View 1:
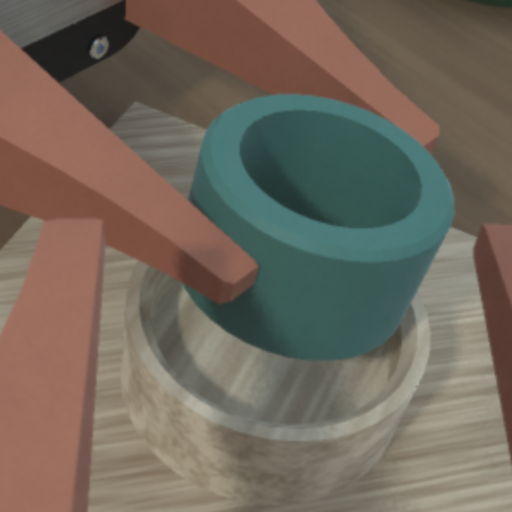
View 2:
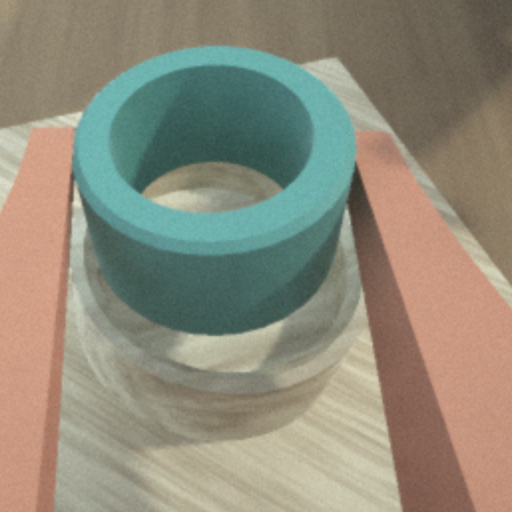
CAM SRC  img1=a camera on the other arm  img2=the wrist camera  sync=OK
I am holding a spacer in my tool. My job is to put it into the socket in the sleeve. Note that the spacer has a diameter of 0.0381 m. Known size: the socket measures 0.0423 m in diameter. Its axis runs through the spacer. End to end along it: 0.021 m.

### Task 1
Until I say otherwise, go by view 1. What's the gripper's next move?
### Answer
Tilt the spacer's back end 4° left and 6° toward the camera, pivoting on its lower end. Move the spacer 2 mm toward the camera. Then push it straight in.

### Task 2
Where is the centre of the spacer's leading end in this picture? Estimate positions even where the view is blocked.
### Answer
[291, 271]

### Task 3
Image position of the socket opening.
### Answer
[278, 309]

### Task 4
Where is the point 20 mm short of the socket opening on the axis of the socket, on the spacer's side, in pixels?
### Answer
[301, 224]

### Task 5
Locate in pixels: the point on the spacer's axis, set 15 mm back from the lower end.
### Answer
[318, 199]

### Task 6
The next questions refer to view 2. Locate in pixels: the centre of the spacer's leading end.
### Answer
[212, 226]

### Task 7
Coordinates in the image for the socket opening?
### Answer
[221, 247]

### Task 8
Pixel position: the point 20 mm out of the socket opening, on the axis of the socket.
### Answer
[237, 169]

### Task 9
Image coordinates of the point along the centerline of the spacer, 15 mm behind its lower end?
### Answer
[210, 163]

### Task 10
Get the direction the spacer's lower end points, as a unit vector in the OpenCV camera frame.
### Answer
[0.13, 0.63, 0.77]

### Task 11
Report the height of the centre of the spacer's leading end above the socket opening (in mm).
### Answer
7 mm

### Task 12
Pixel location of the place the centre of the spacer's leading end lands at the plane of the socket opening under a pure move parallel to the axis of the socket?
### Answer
[207, 251]

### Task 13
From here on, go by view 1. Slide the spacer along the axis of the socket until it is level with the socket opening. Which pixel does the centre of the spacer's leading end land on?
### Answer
[283, 299]

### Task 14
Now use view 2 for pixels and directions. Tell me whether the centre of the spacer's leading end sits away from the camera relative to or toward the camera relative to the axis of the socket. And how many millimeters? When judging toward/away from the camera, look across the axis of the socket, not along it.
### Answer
Toward, 1 mm

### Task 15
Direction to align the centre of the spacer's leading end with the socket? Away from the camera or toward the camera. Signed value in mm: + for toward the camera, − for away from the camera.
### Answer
-1

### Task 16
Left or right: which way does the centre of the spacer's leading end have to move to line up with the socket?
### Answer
Right

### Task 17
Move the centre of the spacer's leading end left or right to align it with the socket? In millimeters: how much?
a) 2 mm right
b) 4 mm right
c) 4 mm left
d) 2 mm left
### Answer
a
